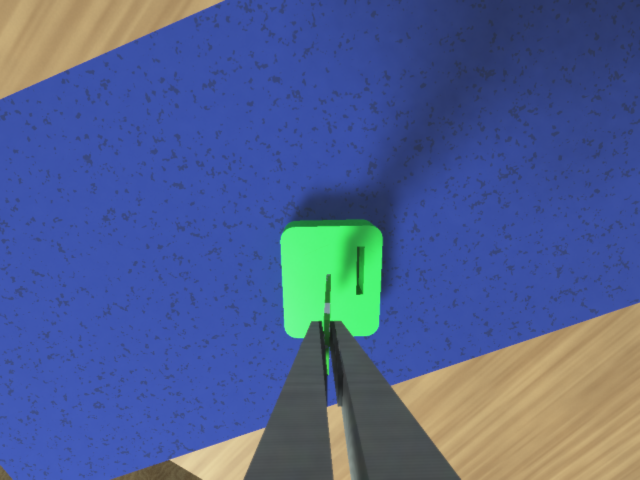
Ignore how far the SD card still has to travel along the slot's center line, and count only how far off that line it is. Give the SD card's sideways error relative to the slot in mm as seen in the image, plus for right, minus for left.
-18.5 mm
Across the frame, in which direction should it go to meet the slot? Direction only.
right
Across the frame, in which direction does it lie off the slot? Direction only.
left
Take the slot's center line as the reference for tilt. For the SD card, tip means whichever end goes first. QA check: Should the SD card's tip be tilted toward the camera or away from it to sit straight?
The tip should be tilted 5° away from the camera.
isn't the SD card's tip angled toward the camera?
yes
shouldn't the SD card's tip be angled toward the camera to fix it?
no
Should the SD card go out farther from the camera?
No
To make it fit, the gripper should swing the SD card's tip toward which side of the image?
Left
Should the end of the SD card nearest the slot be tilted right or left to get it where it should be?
left
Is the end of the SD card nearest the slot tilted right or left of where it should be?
right
